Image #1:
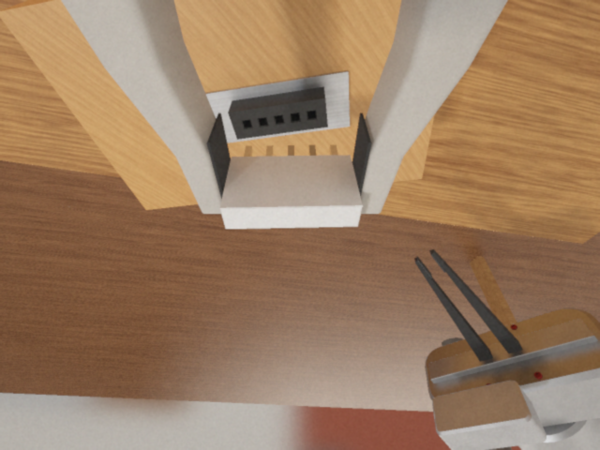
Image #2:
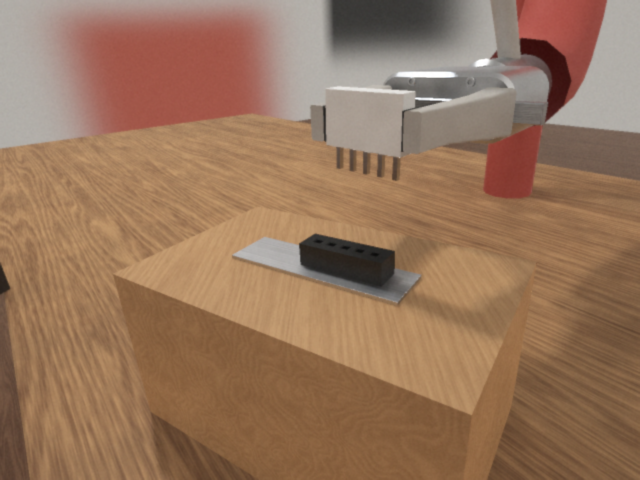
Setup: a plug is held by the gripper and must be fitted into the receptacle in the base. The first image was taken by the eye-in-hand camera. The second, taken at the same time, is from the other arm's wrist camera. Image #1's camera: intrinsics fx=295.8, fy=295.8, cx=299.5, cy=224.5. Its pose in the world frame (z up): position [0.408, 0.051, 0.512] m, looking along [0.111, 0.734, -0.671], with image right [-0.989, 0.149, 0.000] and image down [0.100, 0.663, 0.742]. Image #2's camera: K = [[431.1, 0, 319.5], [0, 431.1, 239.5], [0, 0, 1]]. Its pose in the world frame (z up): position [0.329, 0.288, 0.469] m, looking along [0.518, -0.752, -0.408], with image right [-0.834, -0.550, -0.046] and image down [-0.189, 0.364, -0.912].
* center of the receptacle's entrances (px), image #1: x=278, y=120
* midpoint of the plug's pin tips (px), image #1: x=291, y=148
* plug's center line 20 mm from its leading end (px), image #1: x=291, y=181
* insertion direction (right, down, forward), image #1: [0.00, -0.74, 0.67]
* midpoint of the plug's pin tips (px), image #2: x=366, y=173
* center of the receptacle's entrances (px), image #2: x=345, y=247
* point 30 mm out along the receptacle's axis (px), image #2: x=344, y=189
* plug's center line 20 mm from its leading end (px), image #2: x=367, y=130
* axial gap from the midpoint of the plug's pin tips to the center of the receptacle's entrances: 36.5 mm
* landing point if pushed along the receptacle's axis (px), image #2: x=366, y=244
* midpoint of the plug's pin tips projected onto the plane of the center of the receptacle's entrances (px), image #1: x=292, y=103
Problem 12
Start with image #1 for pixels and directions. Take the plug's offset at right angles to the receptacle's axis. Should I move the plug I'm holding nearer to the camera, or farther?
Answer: I should move it farther.
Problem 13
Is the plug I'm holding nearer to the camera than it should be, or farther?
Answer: It's nearer than it should be.
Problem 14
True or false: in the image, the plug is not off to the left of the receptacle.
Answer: True
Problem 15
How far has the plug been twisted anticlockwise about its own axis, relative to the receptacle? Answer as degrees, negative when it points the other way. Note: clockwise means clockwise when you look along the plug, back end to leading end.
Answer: -9
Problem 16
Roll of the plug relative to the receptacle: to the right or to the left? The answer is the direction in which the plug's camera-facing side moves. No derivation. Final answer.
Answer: right
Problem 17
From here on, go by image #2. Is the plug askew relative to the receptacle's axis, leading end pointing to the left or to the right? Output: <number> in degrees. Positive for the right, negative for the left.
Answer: -1
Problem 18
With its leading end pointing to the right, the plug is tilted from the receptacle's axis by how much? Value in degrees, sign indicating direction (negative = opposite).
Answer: -1
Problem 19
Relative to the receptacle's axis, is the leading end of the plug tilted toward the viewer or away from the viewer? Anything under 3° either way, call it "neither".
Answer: neither
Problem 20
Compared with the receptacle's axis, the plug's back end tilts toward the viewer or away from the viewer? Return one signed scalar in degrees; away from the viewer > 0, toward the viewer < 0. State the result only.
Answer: -1
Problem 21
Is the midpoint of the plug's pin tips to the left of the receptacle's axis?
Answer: no
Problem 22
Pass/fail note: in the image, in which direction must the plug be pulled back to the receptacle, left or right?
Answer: Left
